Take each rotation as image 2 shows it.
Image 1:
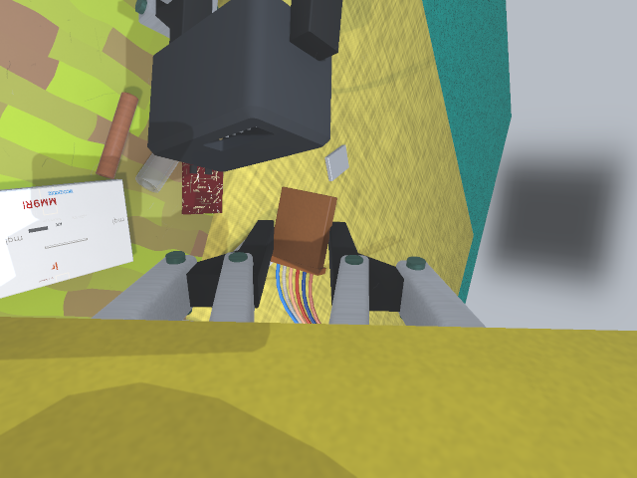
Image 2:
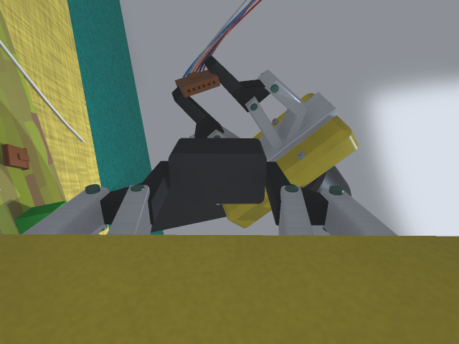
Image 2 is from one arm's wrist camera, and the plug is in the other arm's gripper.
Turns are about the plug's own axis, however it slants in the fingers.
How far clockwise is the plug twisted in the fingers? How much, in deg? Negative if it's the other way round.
26
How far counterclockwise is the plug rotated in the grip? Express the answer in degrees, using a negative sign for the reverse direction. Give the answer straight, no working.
-26
